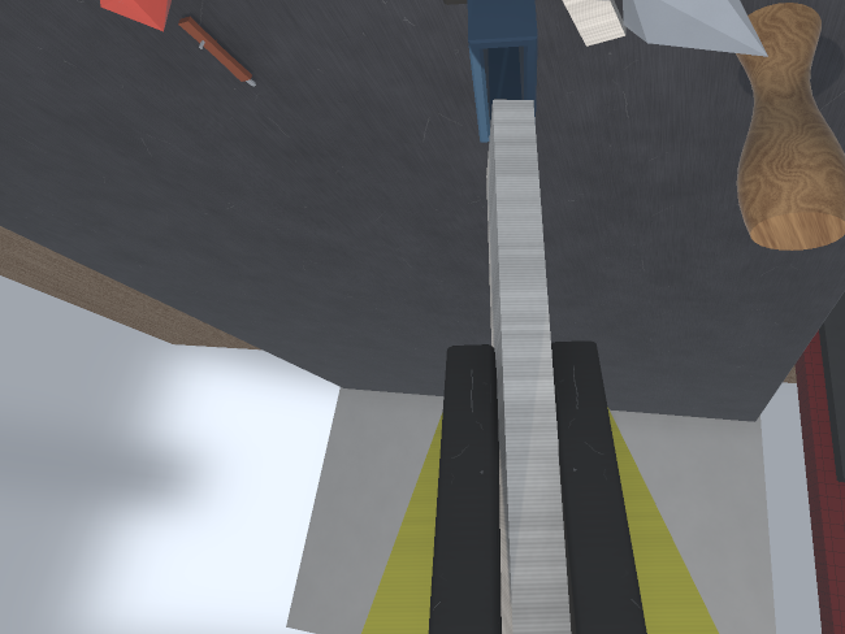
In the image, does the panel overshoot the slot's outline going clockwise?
Yes.
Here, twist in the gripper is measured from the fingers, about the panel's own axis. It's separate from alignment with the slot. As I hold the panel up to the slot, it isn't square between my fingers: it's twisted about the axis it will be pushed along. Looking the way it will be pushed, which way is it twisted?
Clockwise
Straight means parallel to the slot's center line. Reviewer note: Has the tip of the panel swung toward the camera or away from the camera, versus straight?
The tip has swung 2° toward the camera.
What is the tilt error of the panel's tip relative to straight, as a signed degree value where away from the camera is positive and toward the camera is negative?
-2°
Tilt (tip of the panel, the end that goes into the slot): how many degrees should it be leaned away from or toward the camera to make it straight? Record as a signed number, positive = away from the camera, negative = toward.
2°
